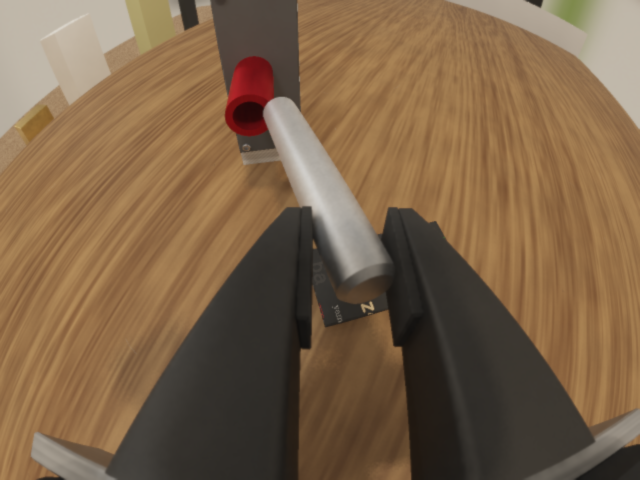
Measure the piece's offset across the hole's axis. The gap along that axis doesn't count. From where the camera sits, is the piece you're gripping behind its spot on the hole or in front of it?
In front

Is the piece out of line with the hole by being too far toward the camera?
Yes

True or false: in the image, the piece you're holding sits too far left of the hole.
False

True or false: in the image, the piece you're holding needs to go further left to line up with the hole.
True

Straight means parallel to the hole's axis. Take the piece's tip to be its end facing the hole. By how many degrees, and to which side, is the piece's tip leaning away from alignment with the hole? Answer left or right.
9 degrees, left

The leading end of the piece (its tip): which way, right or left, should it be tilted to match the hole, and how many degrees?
Right, 9°

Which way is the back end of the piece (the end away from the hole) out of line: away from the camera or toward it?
Toward it
